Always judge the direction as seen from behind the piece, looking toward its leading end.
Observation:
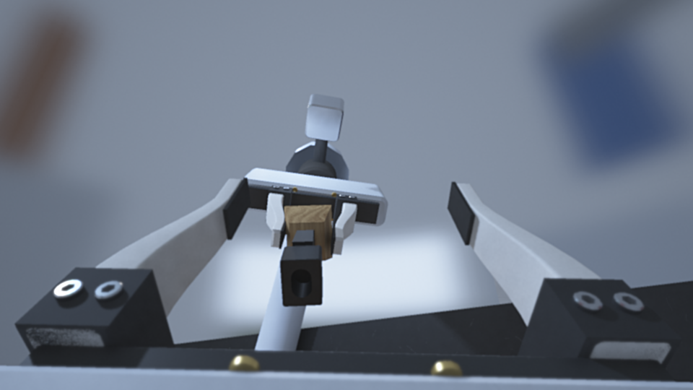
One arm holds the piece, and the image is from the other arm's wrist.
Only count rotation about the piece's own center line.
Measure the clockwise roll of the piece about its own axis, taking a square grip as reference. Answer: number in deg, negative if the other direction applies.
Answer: 9.4

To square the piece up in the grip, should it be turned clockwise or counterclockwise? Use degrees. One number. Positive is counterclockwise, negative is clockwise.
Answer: 9.4
